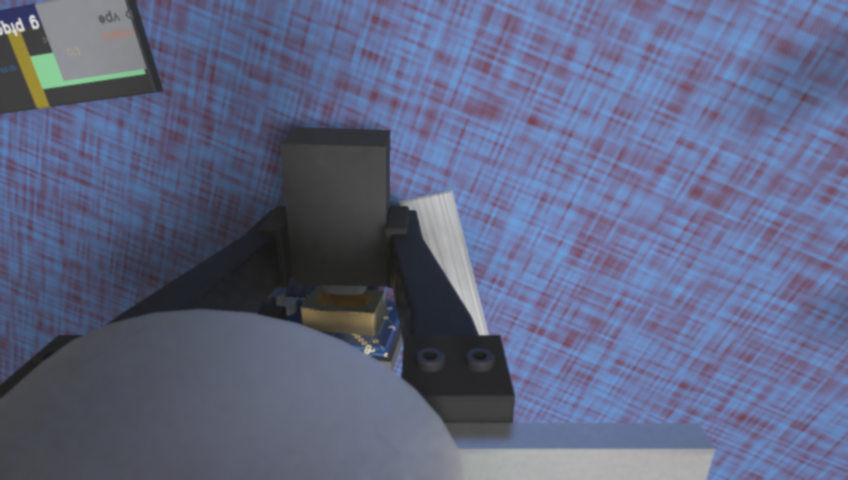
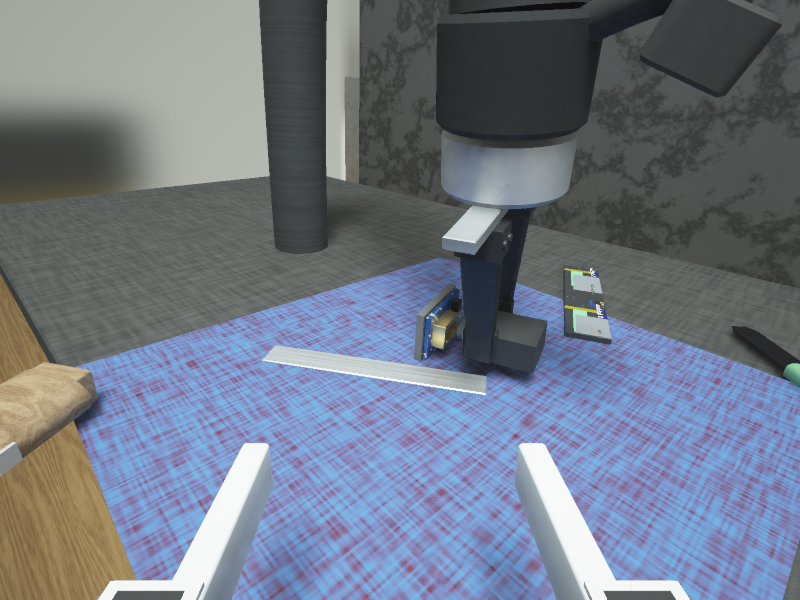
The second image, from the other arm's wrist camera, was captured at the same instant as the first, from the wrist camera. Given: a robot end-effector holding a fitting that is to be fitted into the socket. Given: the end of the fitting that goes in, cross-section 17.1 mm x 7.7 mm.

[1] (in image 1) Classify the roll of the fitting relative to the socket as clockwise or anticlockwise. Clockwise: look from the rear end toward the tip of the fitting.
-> Anticlockwise
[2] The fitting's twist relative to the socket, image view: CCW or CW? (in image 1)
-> CCW
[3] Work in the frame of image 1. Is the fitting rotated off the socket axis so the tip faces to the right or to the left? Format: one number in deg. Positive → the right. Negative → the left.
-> -1.1
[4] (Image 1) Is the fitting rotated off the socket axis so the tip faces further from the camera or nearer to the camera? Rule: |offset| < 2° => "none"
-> Further
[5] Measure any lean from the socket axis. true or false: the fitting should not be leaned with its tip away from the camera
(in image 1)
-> true
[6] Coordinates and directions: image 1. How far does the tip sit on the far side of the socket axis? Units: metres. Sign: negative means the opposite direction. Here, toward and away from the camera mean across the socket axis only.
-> -0.006
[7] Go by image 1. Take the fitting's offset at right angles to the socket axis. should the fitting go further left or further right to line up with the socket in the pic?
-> further left
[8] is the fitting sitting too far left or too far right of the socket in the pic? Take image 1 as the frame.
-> too far right
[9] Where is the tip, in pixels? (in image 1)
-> (345, 289)
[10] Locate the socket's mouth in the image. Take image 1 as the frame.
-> (343, 298)
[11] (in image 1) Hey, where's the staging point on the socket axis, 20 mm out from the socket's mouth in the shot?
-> (340, 245)
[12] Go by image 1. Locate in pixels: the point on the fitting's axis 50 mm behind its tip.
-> (338, 140)
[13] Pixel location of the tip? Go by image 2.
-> (460, 327)
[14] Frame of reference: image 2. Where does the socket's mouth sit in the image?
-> (451, 330)
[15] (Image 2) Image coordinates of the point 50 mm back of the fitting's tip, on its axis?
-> (538, 346)
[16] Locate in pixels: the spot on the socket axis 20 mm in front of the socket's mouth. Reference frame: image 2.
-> (480, 338)
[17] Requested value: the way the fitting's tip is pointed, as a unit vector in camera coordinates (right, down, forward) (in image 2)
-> [-0.88, -0.20, 0.44]
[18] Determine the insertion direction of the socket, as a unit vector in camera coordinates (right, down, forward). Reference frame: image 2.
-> [-0.89, -0.22, 0.40]
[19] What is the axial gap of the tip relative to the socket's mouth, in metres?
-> 0.007 m
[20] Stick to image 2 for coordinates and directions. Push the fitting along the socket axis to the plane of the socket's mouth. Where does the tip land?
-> (450, 325)
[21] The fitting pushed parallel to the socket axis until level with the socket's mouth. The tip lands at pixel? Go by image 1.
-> (346, 306)
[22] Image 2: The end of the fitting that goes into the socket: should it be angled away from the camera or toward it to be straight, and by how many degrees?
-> Toward the camera, 3.0°
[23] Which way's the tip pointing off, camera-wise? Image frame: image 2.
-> Away from the camera.
